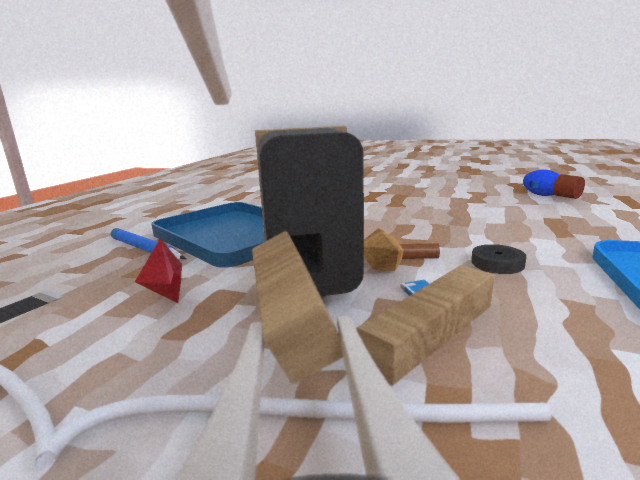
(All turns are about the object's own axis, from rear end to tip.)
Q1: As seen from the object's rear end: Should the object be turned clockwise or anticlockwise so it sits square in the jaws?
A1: clockwise
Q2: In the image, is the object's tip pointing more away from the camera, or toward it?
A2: away
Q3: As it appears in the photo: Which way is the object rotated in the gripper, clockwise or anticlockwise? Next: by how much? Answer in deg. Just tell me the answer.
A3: 24 degrees anticlockwise
